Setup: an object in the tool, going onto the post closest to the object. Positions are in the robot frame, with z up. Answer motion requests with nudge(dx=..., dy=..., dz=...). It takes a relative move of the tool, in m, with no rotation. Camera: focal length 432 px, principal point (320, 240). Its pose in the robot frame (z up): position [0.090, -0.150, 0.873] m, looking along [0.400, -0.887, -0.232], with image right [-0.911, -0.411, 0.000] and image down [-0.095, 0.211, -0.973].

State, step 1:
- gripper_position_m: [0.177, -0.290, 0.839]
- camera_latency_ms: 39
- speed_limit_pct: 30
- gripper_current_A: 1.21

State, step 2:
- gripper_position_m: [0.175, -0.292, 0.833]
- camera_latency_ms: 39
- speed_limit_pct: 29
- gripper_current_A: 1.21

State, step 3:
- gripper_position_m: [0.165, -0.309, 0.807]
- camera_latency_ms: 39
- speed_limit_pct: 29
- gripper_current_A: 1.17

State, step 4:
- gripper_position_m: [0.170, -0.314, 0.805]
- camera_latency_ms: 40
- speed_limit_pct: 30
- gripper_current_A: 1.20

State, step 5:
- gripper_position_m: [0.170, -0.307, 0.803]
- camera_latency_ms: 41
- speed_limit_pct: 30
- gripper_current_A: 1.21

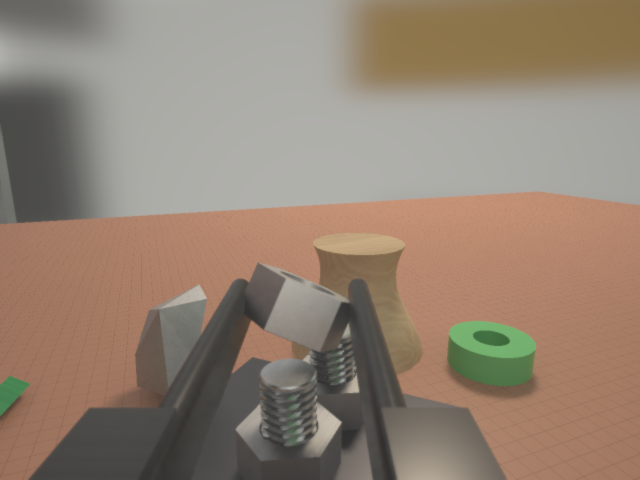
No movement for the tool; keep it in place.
nudge(dx=0.000, dy=0.000, dz=0.000)
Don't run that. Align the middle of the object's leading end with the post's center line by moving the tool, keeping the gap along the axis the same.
nudge(dx=-0.002, dy=0.005, dz=0.000)
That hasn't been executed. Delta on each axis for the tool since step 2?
[-0.005, -0.015, -0.030]
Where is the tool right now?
[0.170, -0.307, 0.803]
